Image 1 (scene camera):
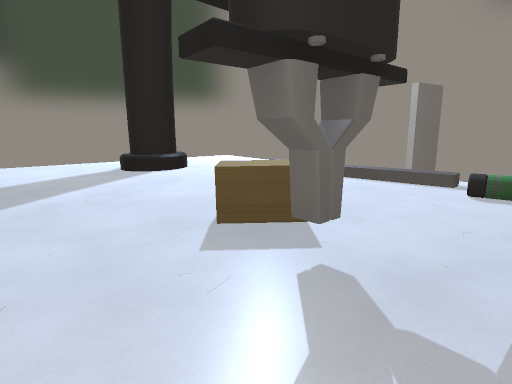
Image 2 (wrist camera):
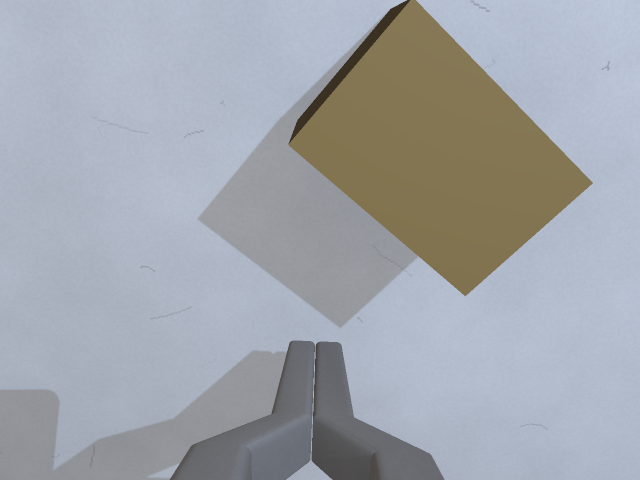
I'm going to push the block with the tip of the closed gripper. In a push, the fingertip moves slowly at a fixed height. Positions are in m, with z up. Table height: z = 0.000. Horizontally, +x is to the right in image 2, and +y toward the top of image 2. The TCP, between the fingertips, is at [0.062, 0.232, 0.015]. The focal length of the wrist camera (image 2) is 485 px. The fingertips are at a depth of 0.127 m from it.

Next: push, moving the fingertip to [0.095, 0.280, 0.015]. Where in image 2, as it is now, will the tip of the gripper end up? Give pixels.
[460, 187]

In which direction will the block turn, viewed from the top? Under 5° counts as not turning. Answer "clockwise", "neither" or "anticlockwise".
anticlockwise

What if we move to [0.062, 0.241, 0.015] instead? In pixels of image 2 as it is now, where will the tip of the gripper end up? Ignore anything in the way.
[314, 335]
